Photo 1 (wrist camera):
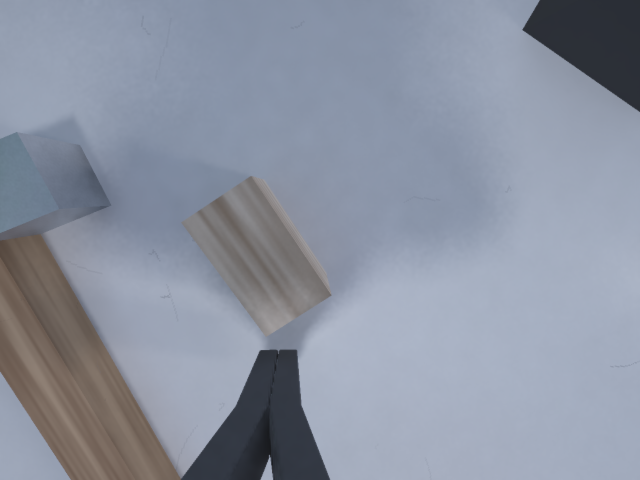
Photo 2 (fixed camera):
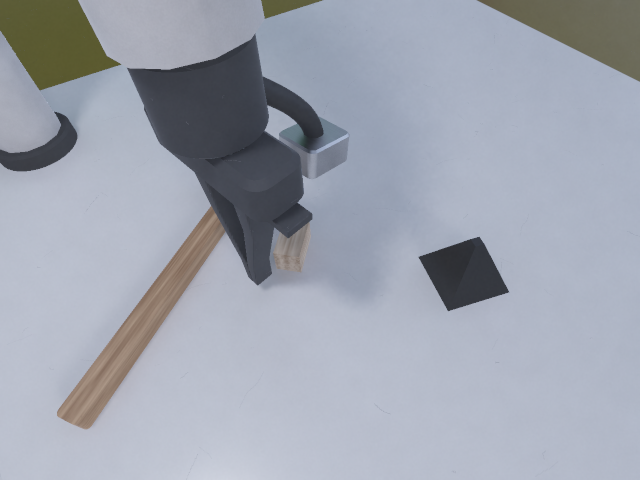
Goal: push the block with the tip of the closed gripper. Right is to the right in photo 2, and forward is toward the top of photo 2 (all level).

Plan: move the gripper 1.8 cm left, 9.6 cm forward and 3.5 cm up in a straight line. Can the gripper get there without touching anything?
Yes
